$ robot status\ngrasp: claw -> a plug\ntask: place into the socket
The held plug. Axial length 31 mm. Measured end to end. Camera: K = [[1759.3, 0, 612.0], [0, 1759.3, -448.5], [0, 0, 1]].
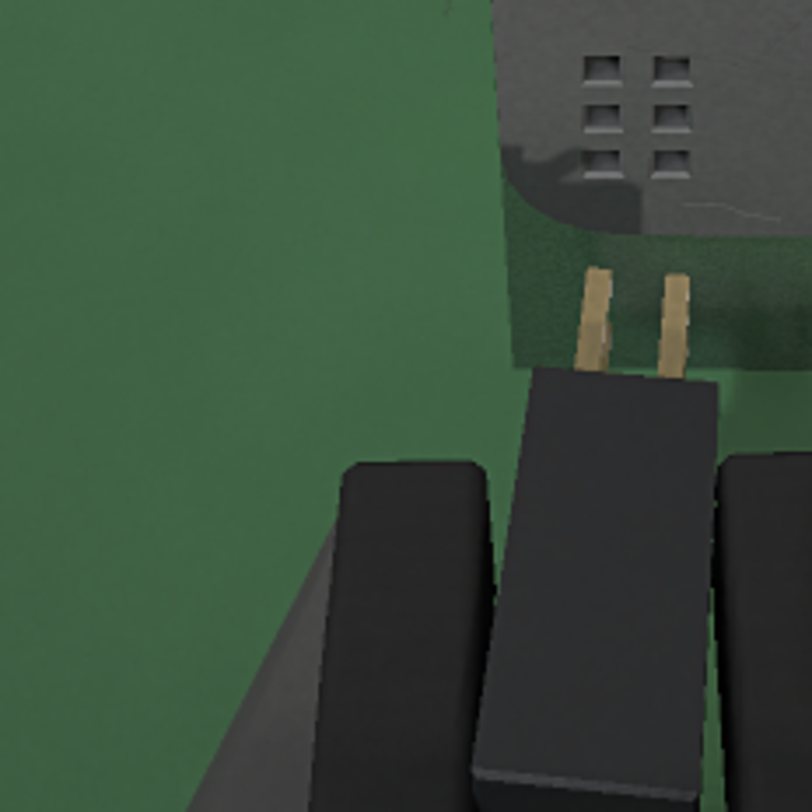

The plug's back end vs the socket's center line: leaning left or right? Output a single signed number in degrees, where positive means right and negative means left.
-5
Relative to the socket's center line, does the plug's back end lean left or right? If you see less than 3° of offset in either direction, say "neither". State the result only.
left
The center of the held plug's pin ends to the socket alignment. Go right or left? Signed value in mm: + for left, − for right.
+0.1
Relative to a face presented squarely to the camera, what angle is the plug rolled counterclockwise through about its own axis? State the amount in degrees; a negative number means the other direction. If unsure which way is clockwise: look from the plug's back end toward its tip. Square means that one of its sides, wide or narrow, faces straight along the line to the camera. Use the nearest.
+3
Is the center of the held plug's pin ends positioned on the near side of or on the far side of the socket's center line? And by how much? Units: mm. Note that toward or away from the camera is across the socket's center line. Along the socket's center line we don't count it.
far side, 1.1 mm
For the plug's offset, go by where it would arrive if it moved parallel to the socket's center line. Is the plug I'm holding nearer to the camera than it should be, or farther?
It's farther than it should be.
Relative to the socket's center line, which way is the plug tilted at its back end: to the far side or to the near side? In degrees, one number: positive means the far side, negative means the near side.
-3
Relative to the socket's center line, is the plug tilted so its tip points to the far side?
yes
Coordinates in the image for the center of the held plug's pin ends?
(638, 331)
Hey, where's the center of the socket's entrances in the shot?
(637, 119)
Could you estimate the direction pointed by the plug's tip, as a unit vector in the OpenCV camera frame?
[0.10, -0.49, 0.87]
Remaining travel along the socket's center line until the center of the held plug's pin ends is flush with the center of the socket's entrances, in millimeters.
16.4 mm
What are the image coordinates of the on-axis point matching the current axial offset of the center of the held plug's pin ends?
(637, 320)
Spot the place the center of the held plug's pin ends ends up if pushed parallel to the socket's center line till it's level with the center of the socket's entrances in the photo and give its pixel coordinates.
(638, 129)
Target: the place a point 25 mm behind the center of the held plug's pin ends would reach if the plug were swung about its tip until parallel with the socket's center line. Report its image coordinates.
(638, 751)
